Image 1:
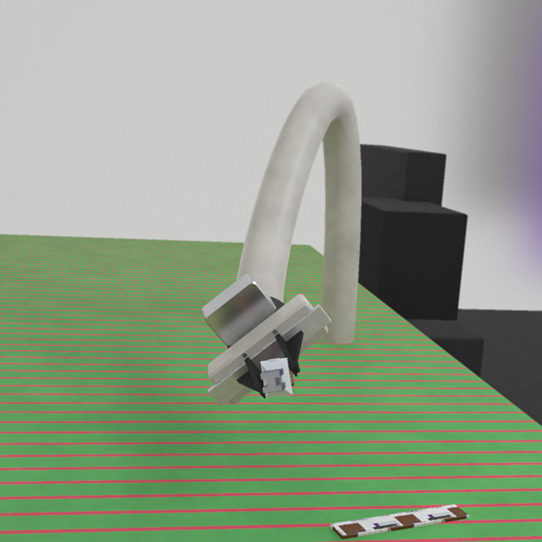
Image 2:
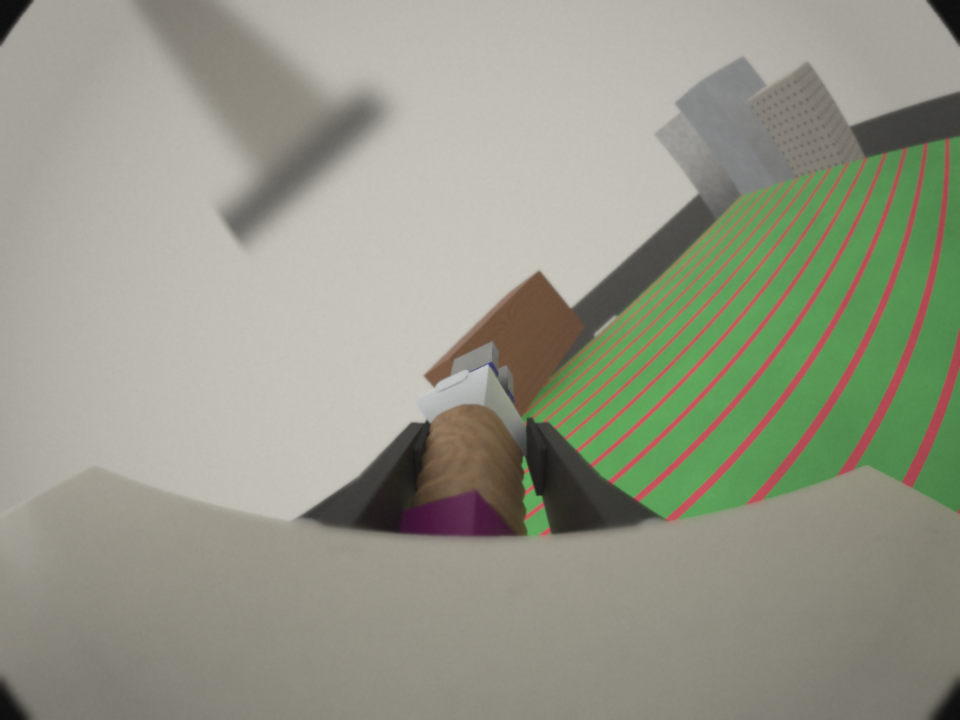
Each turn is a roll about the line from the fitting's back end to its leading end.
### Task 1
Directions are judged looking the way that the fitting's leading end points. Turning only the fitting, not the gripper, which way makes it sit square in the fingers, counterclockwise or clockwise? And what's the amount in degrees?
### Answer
29° clockwise

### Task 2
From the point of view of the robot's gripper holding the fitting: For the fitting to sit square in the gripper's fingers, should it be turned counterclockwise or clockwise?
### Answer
clockwise

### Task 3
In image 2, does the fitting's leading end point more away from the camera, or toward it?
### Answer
away
